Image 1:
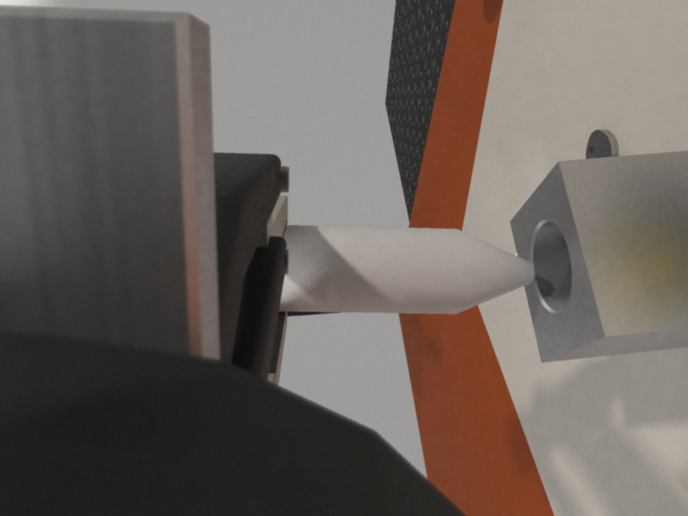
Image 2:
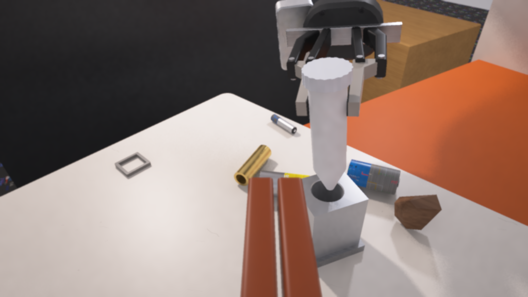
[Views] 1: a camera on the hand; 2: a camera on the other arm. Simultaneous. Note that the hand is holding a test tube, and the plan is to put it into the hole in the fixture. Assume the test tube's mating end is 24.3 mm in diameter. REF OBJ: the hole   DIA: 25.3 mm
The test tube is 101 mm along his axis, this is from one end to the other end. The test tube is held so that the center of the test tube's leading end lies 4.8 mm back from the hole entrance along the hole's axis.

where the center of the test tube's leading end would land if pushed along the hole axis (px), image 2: [329, 191]
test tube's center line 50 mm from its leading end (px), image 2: [328, 136]
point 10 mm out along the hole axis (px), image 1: [515, 269]
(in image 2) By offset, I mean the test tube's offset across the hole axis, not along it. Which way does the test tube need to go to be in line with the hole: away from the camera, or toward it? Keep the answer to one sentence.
It needs to go away from the camera.
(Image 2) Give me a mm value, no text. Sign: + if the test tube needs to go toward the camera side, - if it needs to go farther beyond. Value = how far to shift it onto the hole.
-2
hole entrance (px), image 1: [549, 266]
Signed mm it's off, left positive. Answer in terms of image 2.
-2 mm
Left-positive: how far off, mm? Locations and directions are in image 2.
-2 mm
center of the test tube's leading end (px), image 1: [530, 272]
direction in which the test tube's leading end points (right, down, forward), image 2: [0.14, 0.78, 0.61]
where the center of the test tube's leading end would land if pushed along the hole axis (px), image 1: [546, 271]
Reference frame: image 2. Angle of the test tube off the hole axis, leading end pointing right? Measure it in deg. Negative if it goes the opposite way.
6
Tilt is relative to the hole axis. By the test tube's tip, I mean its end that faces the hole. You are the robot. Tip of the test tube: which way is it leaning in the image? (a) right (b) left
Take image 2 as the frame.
a
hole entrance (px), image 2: [327, 190]
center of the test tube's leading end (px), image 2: [330, 187]
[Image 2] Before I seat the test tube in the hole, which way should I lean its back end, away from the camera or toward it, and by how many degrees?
Away from the camera, by 3 degrees.
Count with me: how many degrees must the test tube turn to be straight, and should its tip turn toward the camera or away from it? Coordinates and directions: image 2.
3 degrees, toward the camera.
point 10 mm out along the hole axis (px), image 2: [328, 180]
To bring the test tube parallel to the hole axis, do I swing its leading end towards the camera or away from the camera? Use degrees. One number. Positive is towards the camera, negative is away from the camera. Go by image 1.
-1
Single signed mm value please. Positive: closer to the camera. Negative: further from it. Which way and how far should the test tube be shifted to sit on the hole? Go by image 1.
2
